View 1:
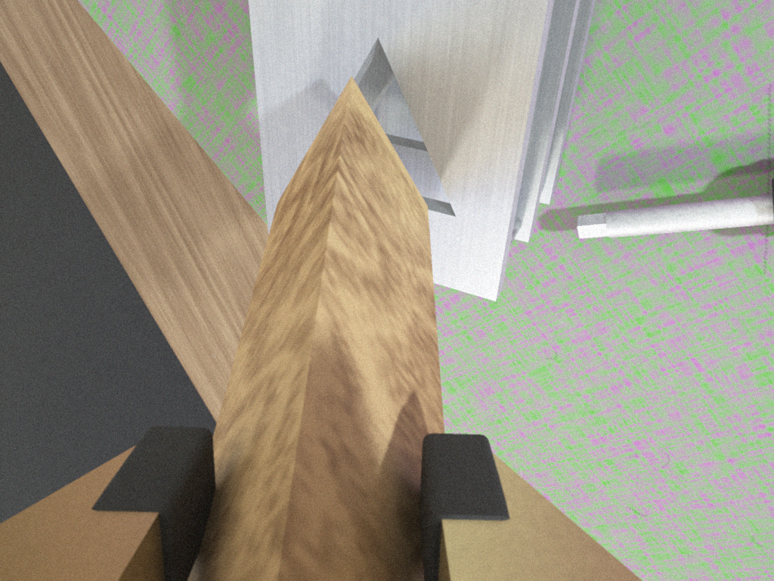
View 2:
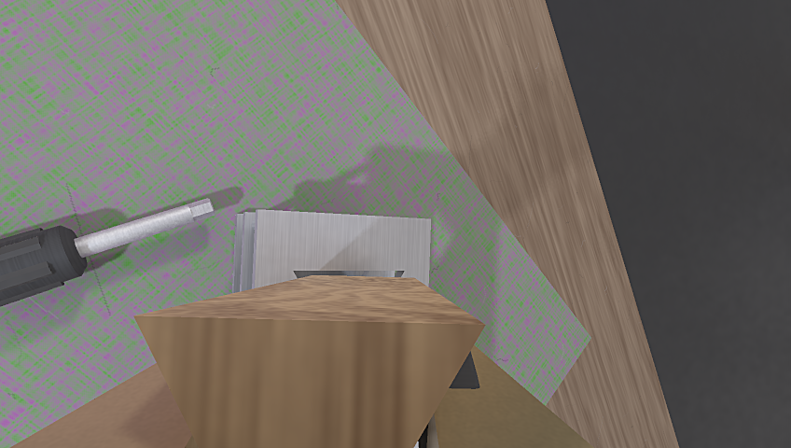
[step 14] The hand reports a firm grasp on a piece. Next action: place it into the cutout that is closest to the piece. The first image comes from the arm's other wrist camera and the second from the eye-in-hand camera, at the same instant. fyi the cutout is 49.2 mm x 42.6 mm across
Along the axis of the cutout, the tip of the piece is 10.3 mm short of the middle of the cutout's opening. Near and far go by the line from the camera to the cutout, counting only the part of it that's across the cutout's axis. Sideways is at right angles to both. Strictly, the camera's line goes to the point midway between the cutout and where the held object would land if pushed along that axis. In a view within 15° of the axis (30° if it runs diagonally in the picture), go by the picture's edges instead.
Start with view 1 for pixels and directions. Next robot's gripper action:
Swing the piece's tail end 19° up in the image and 16° away from the camera, pivoting on its tip. Then slide it straight in.
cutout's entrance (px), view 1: (375, 148)
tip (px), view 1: (352, 165)
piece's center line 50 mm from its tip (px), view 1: (338, 288)
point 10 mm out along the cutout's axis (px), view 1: (357, 162)
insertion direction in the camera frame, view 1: [0.42, -0.52, 0.74]
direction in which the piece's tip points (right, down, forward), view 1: [0.01, -0.63, 0.77]
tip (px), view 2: (362, 306)
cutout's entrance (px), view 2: (350, 304)
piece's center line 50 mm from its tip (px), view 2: (354, 323)
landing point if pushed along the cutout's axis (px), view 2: (353, 302)
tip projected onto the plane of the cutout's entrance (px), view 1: (370, 150)

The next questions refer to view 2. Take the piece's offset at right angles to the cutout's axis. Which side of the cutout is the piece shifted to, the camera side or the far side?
The far side, 0.8 mm.

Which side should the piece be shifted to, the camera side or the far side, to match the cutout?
The camera side, 0.8 mm.

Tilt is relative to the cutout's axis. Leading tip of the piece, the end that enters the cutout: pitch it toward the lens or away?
Toward the lens

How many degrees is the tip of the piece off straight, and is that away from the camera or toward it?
24°, away from the camera
